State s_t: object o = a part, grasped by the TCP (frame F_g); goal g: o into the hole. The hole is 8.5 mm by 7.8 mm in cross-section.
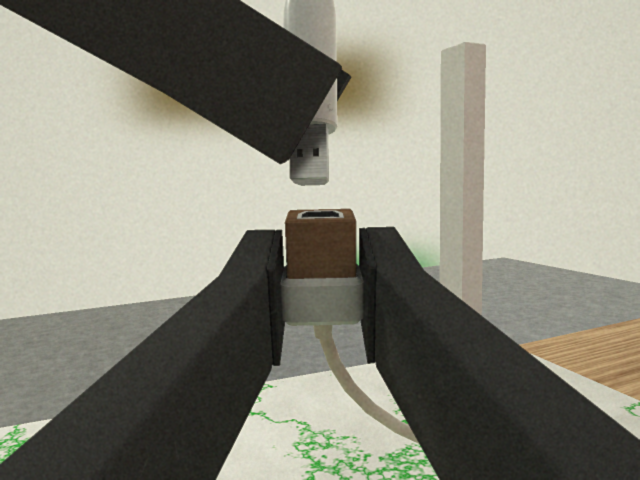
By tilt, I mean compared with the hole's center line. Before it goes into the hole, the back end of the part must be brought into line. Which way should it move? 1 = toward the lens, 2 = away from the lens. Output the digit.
1

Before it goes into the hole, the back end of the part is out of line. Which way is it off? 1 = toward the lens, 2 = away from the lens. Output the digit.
2

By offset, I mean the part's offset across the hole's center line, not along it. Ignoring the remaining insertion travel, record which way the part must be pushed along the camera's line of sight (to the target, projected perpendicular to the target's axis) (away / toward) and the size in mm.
Away, 2.9 mm

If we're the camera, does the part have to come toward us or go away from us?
away from us

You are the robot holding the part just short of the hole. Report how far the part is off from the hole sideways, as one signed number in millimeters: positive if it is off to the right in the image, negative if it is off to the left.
-2.0 mm

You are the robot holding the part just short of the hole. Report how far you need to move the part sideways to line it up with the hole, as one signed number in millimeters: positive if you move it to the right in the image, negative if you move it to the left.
+2.0 mm

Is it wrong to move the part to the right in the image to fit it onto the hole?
No
